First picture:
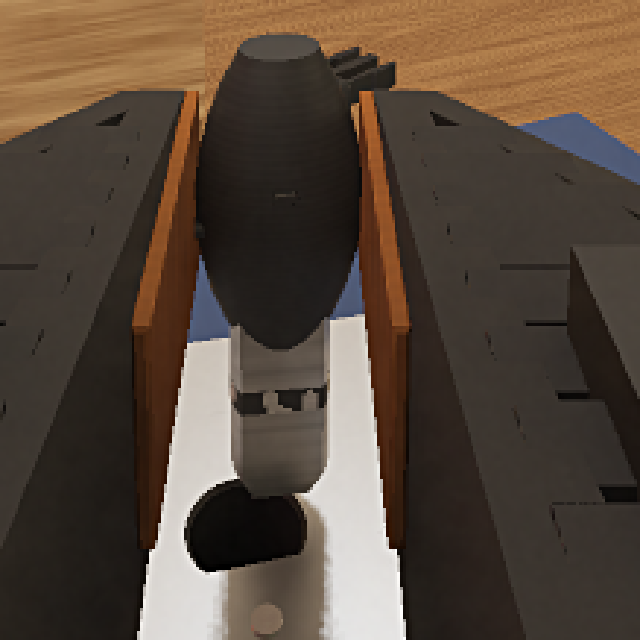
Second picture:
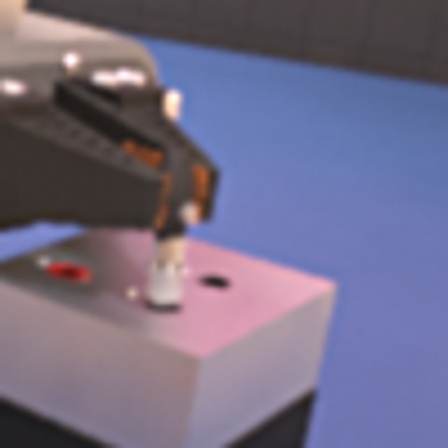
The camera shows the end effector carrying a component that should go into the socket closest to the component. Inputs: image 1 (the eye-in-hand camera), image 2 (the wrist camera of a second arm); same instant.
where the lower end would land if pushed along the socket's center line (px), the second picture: (161, 309)
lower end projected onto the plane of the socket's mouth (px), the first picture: (279, 501)
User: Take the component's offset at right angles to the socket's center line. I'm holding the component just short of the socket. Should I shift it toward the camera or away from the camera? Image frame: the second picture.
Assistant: I should shift it away from the camera.
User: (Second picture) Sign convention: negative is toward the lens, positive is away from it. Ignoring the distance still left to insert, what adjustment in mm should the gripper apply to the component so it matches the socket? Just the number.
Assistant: 3.2
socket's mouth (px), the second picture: (161, 304)
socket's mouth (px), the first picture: (246, 528)
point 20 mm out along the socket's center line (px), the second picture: (175, 218)
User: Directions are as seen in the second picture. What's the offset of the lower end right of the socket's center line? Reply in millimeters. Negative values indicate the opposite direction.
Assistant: 0.3
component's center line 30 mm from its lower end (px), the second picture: (175, 167)
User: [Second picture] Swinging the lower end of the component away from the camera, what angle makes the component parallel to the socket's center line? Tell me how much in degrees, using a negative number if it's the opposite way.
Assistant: 3
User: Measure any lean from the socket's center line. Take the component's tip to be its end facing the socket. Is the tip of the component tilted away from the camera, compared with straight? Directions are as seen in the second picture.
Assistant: No
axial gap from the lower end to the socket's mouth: 1.9 mm
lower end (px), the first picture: (279, 478)
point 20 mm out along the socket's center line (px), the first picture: (243, 267)
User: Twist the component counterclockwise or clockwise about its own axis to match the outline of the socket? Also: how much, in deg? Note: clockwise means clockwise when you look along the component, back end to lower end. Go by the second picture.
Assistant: counterclockwise, 7°
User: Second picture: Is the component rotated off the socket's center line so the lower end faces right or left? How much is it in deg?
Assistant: right, 4°
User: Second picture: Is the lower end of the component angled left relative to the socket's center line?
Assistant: no
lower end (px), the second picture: (163, 302)
